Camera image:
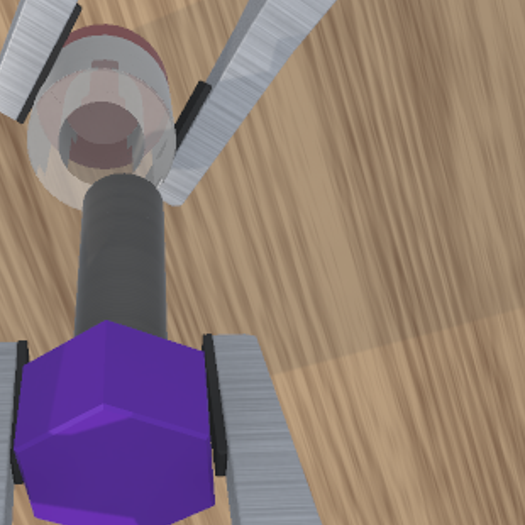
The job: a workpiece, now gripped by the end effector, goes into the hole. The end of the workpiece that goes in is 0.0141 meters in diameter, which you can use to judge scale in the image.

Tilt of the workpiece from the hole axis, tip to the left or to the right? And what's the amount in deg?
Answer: 0°
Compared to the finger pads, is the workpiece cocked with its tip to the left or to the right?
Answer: right
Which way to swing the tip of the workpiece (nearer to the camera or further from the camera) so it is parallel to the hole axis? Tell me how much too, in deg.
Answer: further, 13°
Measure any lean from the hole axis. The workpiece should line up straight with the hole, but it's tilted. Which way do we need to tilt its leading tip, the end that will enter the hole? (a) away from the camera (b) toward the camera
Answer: a
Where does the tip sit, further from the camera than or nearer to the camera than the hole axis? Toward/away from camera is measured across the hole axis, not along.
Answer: further
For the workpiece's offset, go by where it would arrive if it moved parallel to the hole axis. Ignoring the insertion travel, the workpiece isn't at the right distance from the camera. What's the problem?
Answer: It's too far from the camera.
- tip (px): [123, 207]
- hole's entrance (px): [101, 144]
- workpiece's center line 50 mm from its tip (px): [118, 419]
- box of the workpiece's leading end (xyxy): [82, 173, 163, 240]
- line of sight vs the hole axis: 19°
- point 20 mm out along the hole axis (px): [99, 186]
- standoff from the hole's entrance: 10.4 mm
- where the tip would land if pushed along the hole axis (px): [123, 185]
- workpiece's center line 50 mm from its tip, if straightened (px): [123, 355]
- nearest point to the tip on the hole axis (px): [100, 165]
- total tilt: 13°
